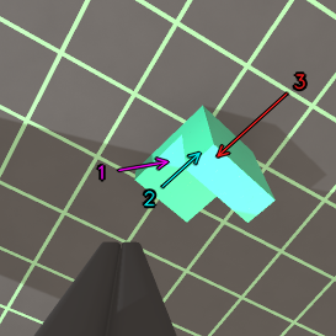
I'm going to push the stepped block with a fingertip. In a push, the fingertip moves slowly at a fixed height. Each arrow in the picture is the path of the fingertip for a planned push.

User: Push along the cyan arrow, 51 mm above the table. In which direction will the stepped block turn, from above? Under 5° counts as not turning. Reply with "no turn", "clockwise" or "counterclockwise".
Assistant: clockwise
